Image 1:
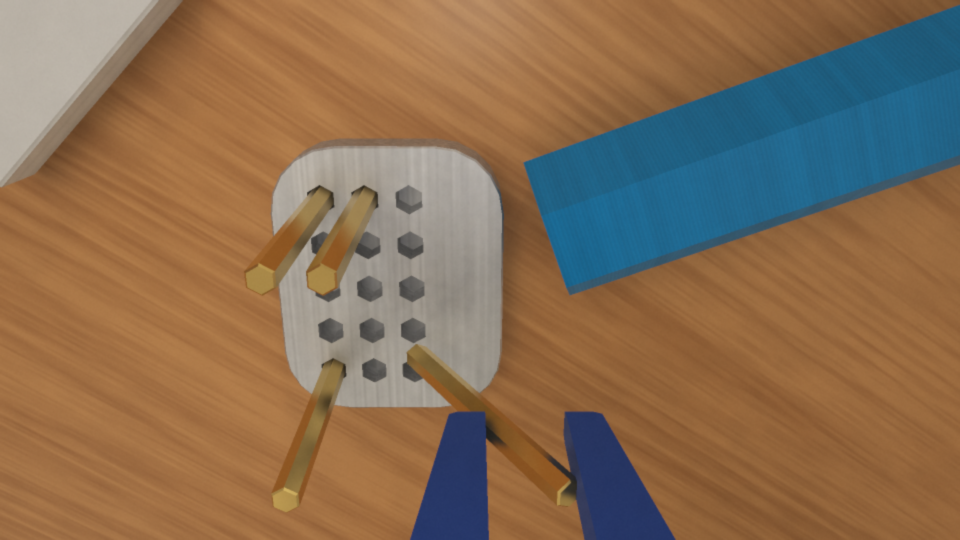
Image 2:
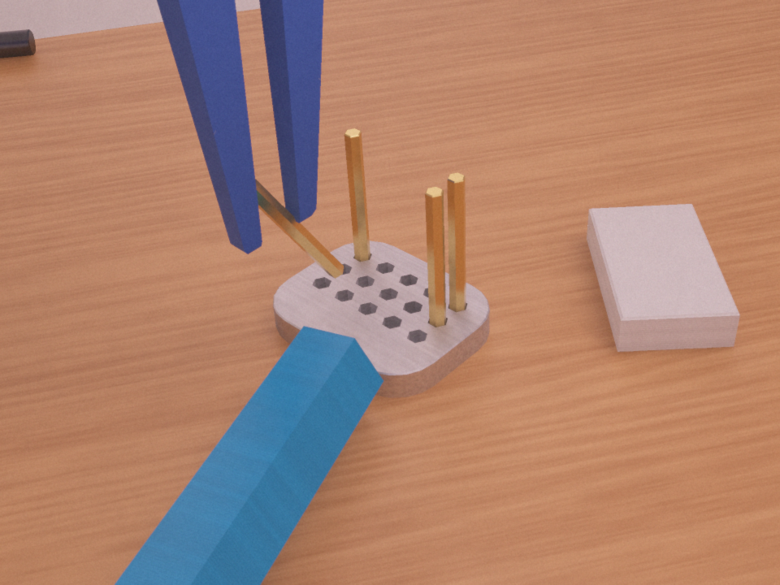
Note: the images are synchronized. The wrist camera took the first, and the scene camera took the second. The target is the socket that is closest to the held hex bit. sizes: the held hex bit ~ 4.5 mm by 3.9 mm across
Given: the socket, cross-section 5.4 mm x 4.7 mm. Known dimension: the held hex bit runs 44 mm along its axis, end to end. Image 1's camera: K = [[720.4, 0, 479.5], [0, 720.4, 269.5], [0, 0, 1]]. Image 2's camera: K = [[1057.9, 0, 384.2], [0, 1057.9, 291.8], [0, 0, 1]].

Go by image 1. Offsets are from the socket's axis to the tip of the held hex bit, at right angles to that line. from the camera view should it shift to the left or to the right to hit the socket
to the left
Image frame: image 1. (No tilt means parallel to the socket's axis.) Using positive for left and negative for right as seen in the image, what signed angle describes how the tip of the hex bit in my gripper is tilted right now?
31°
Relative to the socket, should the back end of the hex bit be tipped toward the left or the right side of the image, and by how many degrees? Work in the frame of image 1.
Toward the left side, 31 degrees
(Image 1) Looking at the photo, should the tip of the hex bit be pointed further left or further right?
It should be pointed further right.
